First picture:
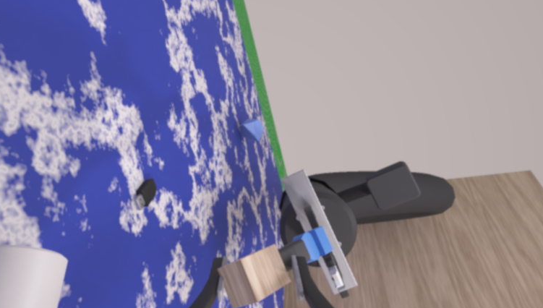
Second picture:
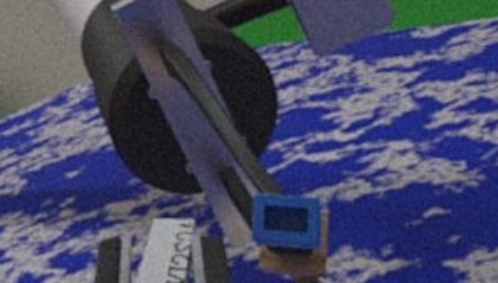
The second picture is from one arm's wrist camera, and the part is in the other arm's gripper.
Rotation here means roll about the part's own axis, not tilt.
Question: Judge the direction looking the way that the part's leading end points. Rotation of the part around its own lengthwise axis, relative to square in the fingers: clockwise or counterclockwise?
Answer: counterclockwise
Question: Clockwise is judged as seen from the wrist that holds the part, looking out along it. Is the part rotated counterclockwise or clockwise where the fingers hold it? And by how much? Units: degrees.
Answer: 28° counterclockwise
